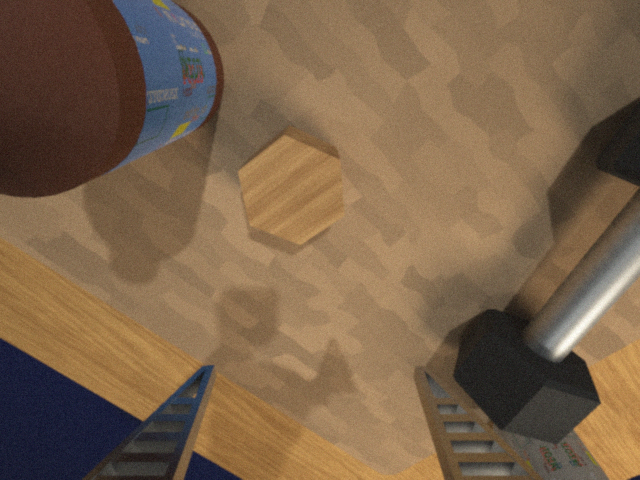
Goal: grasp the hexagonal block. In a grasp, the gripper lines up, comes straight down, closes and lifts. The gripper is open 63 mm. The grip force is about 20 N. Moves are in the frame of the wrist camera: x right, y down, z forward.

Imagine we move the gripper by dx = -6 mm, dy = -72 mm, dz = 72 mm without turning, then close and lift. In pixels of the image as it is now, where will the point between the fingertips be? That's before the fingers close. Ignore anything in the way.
(304, 182)

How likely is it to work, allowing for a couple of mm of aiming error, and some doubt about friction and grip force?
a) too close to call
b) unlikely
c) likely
c
